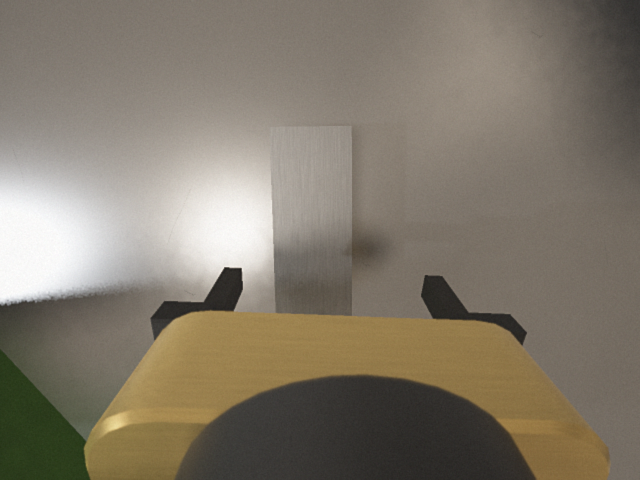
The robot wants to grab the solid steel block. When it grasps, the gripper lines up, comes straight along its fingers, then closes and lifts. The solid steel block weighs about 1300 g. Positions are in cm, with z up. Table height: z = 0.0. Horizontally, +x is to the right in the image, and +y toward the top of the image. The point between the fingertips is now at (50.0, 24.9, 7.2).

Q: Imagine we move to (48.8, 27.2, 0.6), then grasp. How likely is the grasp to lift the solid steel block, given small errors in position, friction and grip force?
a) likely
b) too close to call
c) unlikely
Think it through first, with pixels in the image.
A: Open fingertips: (245, 221) and (374, 227)
Their height above the table: 0.6 cm
Way in: clear.
The fingers overlap it by 2.4 cm from their tips.
Width at the pads: 4.9 cm
Once gripped, the pads press on it head-on.
Weight: about 1300 g
Center of mass: (312, 225)
The pads can hold that.
Answer: a
